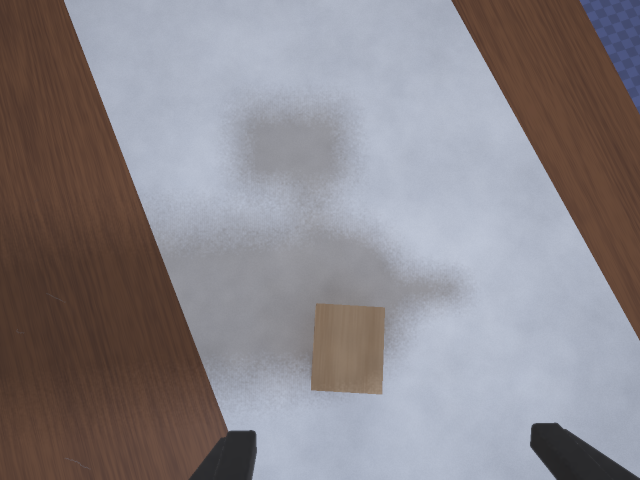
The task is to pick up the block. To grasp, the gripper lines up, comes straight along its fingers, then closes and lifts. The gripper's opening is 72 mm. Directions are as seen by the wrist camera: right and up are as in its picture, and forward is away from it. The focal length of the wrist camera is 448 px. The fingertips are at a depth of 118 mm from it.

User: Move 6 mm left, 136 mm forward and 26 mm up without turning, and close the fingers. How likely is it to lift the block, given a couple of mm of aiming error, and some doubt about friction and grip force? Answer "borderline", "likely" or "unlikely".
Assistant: unlikely

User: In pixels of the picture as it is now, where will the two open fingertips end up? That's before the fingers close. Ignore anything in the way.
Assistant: (279, 287) and (406, 285)

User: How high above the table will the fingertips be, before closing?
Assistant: 32 mm

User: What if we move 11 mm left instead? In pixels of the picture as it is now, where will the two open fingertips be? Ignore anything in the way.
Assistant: (216, 442) and (489, 435)

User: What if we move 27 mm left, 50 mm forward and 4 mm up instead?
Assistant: (203, 371) and (396, 367)

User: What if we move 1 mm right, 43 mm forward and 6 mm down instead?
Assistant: (275, 403) and (476, 398)

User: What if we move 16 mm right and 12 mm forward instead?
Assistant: (316, 423) and (563, 417)

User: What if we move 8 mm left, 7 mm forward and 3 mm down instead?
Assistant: (231, 441) and (489, 434)

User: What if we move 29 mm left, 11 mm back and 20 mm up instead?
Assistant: (127, 376) and (431, 370)
